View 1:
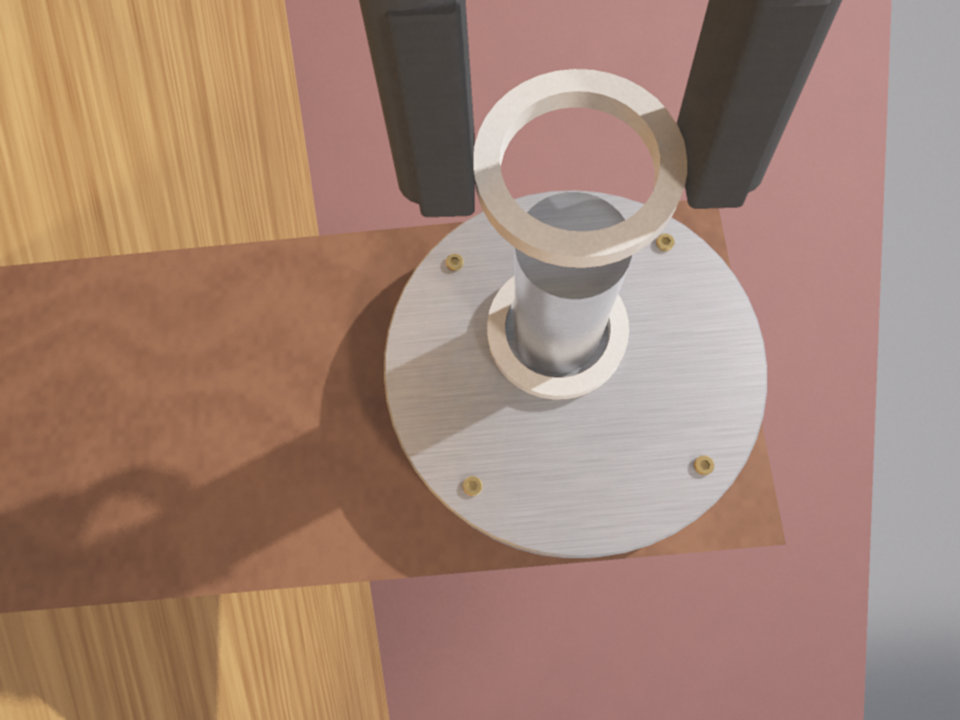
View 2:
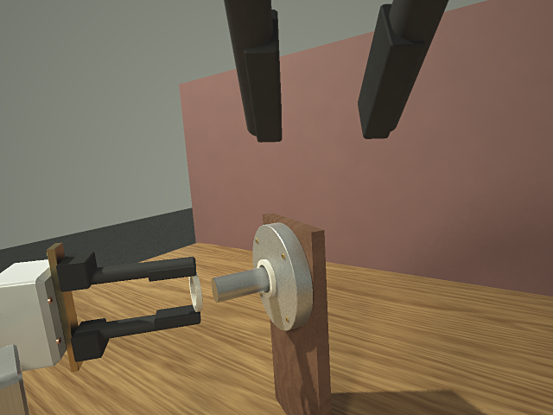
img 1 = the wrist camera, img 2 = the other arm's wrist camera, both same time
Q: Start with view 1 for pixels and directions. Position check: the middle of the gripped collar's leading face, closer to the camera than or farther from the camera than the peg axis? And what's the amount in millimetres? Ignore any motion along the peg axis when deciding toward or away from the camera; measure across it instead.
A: 7.0 mm farther

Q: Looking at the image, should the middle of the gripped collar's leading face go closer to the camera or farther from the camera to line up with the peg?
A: Closer

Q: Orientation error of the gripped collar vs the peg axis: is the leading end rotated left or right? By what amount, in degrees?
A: 1 degree left

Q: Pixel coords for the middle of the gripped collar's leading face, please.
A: (577,173)

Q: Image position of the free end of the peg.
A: (573,244)

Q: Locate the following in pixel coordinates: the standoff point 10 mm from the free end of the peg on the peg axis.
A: (578,219)

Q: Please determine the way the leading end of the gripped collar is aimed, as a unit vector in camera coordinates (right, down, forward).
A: [0.03, 0.28, 0.96]

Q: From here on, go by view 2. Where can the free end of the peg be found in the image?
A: (214,290)

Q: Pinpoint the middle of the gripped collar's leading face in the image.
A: (198,290)

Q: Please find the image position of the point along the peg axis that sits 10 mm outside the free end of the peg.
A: (203,293)

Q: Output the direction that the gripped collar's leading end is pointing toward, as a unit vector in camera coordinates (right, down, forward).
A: [0.90, -0.11, 0.41]

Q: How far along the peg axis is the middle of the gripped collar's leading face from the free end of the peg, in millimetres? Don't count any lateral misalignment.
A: 12.8 mm

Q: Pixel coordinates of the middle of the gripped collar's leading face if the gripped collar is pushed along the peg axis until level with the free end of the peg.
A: (212,287)

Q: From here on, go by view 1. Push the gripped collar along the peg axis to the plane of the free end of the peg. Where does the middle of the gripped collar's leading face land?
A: (571,209)
